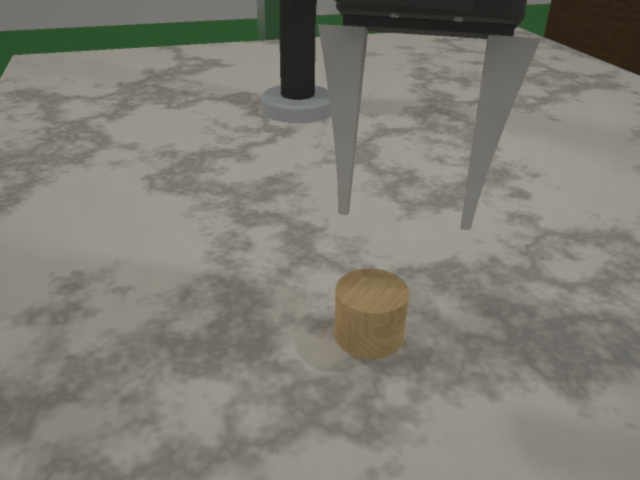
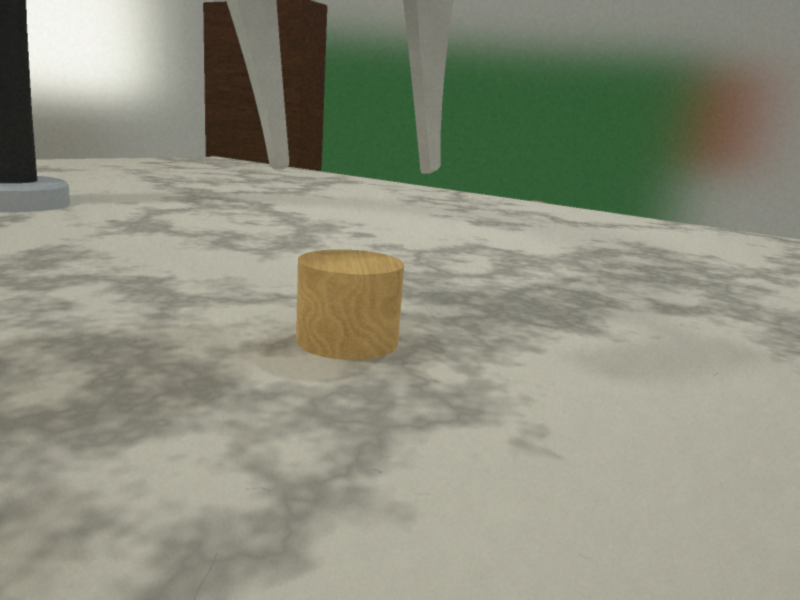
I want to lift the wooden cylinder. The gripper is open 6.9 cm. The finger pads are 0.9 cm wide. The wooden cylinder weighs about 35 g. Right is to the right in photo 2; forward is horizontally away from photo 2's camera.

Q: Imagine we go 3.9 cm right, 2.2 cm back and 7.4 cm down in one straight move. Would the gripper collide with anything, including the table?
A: Yes.
